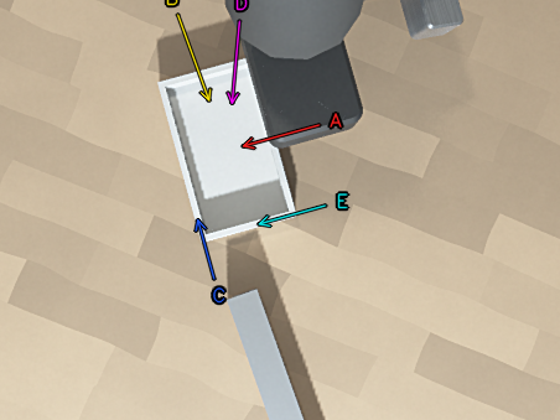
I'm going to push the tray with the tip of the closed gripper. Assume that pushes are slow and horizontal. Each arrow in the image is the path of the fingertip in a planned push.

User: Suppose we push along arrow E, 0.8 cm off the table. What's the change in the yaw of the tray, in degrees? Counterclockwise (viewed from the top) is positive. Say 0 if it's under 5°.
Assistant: -19
